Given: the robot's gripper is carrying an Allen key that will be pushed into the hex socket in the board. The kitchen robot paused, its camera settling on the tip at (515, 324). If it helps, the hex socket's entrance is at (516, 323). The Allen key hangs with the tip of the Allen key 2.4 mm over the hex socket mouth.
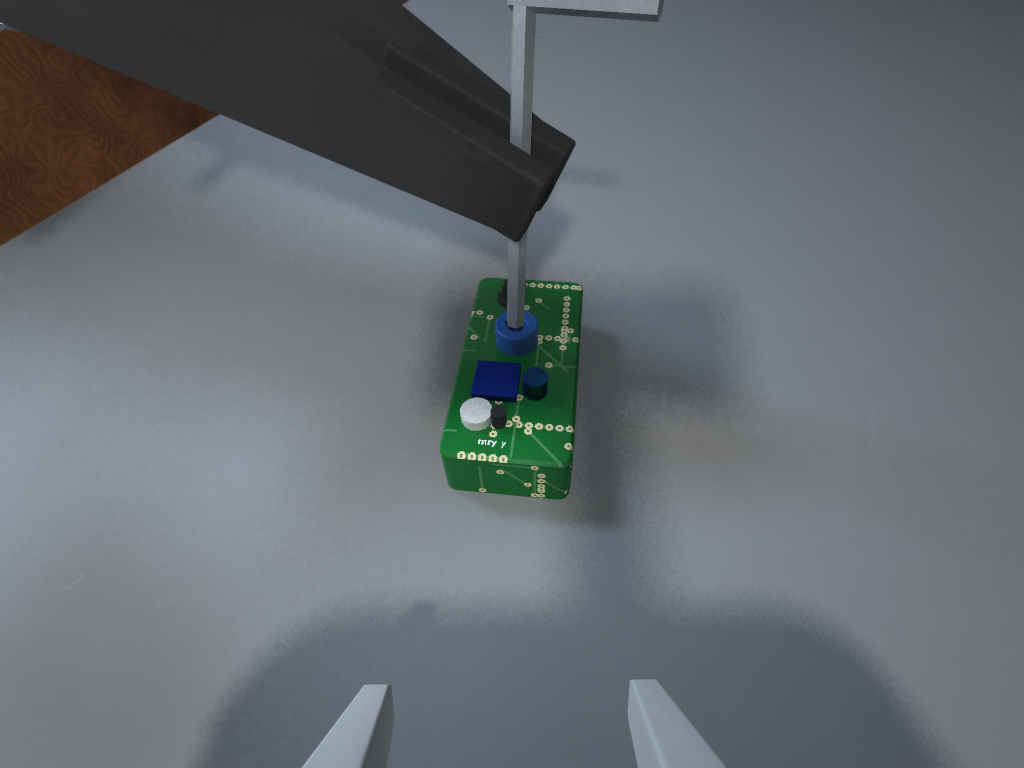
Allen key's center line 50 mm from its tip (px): (521, 95)
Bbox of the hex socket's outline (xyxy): [506, 316, 526, 330]
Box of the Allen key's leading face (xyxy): [507, 319, 523, 329]
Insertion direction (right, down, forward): [0.03, 0.64, 0.77]
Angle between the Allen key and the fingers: 66 degrees
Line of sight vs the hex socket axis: 45 degrees
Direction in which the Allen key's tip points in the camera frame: [-0.02, 0.78, 0.63]
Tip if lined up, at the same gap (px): (516, 316)
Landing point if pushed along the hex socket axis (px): (515, 331)

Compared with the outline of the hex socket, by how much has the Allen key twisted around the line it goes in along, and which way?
Clockwise, 16°.

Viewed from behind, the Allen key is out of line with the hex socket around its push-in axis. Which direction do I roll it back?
Counterclockwise

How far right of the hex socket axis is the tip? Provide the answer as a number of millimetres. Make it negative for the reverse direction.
0

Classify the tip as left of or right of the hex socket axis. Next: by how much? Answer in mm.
0 mm

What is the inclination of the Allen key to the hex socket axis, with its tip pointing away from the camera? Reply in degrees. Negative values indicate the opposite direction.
-11

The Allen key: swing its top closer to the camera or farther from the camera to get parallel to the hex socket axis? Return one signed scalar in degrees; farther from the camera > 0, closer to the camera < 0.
-11

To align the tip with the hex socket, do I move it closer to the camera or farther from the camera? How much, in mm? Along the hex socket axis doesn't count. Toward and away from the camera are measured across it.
Farther, 3 mm

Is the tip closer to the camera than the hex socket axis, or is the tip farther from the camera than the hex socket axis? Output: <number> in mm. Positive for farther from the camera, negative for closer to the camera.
-3

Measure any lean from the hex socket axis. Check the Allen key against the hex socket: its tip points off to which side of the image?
Left
